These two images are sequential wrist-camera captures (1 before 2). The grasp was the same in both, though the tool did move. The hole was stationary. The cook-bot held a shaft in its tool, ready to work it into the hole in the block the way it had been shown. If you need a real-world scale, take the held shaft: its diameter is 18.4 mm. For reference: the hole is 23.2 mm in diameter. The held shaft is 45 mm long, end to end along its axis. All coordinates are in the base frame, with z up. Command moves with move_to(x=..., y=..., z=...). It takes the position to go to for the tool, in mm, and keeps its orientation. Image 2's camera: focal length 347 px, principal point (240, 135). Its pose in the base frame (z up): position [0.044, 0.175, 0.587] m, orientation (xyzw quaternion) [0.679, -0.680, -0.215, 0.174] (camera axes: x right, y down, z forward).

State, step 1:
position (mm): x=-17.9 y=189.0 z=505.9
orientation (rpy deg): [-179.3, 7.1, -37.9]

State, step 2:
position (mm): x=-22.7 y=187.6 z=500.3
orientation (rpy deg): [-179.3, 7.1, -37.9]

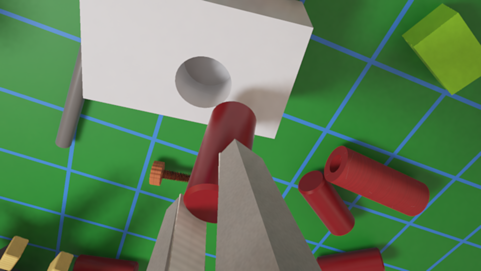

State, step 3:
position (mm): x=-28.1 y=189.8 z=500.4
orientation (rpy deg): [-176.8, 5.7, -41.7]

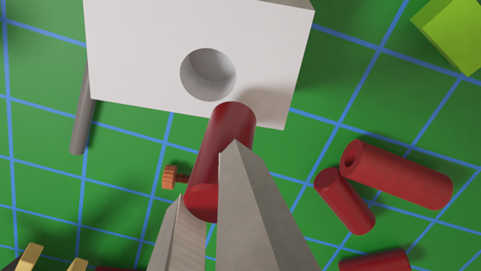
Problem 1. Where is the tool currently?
x=-28.1 y=189.8 z=500.4
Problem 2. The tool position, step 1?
x=-17.9 y=189.0 z=505.9
